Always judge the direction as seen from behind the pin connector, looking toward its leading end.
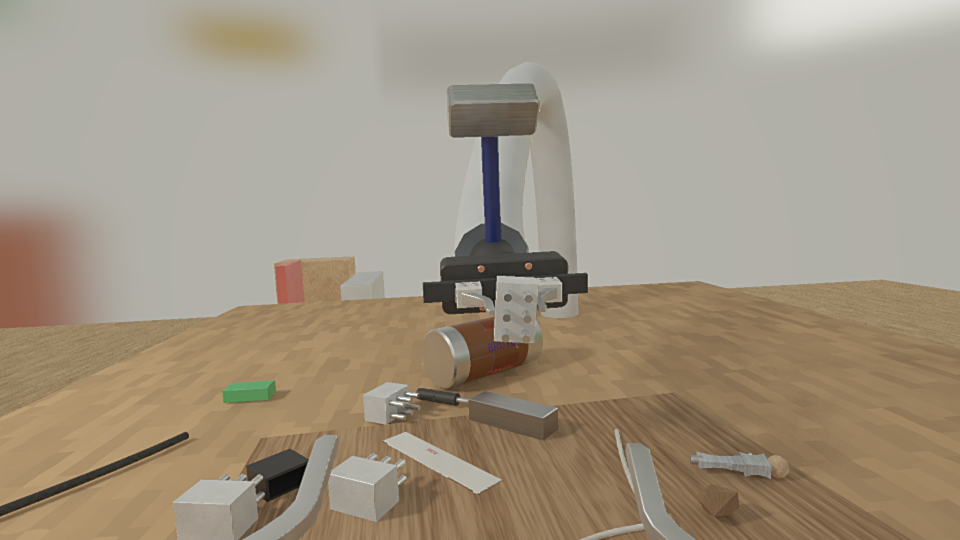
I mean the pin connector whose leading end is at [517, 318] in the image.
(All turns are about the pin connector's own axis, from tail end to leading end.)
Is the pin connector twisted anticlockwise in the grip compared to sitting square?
yes
